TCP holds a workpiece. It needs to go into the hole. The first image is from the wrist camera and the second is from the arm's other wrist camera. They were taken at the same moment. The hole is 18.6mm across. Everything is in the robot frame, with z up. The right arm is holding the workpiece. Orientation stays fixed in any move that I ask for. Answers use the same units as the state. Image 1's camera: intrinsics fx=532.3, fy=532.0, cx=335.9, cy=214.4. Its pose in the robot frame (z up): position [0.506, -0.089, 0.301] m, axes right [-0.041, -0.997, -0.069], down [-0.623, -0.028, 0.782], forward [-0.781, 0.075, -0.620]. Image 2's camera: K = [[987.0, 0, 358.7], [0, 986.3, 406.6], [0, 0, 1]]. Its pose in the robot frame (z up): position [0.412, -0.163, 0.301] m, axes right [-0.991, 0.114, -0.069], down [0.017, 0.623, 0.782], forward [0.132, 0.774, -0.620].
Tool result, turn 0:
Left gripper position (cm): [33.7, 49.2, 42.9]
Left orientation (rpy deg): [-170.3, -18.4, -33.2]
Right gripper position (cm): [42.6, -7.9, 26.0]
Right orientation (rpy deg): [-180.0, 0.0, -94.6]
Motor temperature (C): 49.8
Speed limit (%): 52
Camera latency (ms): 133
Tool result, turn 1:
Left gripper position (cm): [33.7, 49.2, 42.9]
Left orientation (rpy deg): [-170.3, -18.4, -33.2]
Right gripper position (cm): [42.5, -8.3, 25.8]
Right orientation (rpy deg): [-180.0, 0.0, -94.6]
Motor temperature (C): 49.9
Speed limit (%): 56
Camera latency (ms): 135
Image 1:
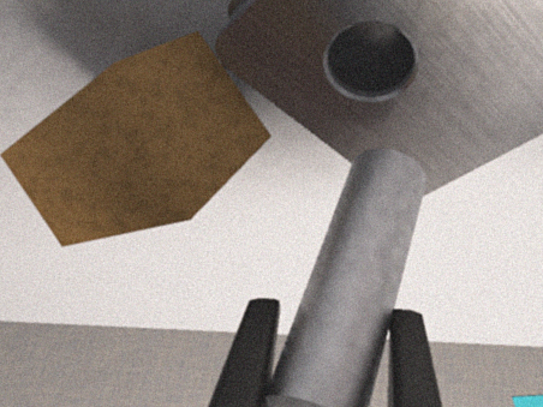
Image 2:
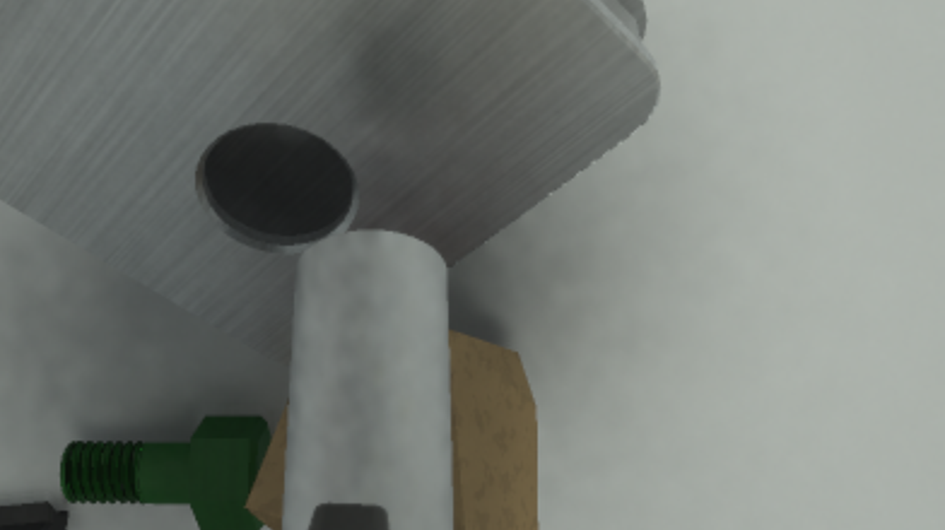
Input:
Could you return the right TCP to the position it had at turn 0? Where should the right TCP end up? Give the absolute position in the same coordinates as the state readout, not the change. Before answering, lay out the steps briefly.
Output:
Now at [42.5, -8.3, 25.8]
Move by [0.1, 0.4, 0.2]
x: 42.5 + 0.1 = 42.6
y: -8.3 + 0.4 = -7.9
z: 25.8 + 0.2 = 26.0
Answer: [42.6, -7.9, 26.0]
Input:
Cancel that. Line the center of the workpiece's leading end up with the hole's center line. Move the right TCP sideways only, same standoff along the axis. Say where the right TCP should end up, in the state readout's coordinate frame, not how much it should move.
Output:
[43.8, -7.9, 25.8]
